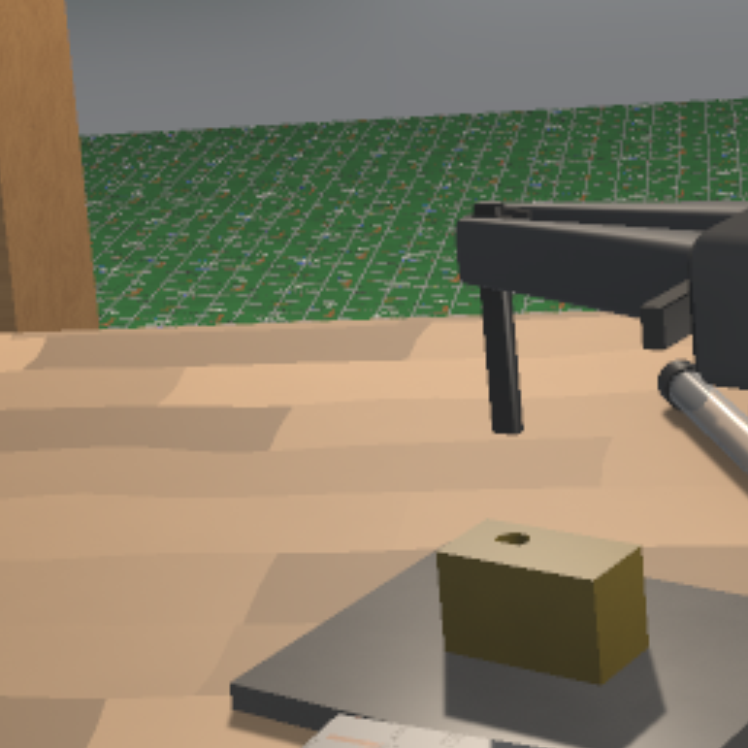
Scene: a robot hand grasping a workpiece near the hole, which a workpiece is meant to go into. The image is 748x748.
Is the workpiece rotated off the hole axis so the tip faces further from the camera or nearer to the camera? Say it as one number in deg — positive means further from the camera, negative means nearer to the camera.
-3
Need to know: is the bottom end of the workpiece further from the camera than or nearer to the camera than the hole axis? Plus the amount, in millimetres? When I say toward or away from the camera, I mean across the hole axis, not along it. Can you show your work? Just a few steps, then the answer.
Tip at (508,432), hole at (512,539)
Gap along the axis ≈ 31.1 mm
Pushed straight in, it lands at (516,540)
Its miss has a component of 1.5 px nearer to the camera
Scale that way ≈ 1.35 px/mm
Offset = 1.5 / 1.35 = 1.1 mm
Final answer: Nearer, 1.1 mm
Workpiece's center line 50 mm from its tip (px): (492,253)
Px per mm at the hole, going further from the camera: 1.3
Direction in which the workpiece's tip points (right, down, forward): [0.09, 0.99, 0.08]
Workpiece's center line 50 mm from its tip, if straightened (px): (493,255)
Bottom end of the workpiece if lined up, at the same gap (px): (503,431)
